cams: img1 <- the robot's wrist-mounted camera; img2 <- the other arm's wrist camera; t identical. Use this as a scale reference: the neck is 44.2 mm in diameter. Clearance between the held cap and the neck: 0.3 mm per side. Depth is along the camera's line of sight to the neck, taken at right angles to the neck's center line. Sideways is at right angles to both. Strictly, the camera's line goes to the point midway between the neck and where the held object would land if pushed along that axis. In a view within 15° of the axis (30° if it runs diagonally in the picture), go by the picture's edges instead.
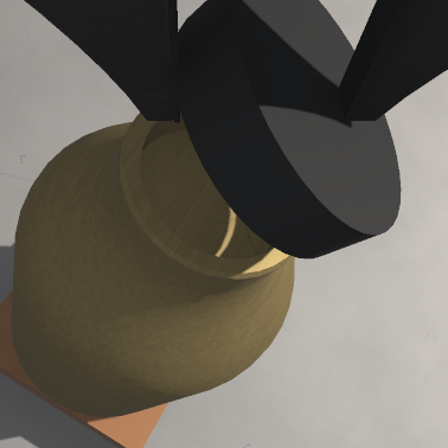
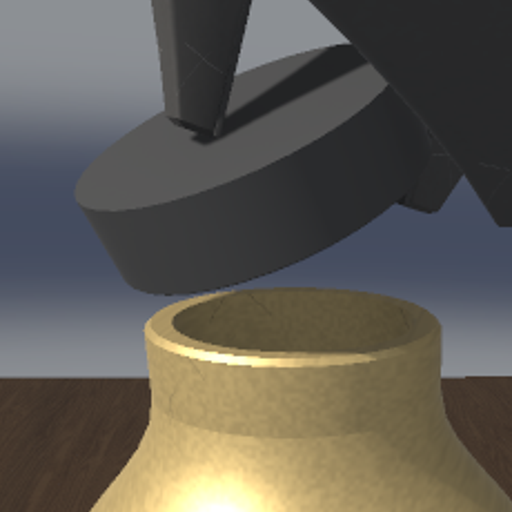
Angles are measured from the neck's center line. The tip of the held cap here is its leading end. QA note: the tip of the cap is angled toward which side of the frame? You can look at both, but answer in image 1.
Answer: Left
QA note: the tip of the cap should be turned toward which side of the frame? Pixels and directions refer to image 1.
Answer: Right
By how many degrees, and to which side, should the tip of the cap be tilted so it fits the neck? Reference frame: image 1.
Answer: 17.6° to the right
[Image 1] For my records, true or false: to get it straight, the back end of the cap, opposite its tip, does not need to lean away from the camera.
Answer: True
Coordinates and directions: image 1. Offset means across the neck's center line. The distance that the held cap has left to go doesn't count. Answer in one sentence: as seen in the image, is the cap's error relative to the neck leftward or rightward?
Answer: Its error is rightward.
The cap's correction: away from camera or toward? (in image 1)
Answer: Toward the camera.
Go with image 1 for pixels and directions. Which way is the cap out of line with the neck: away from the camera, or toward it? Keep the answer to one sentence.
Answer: It is out of line away from the camera.
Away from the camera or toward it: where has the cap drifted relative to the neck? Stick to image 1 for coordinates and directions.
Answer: Away from it
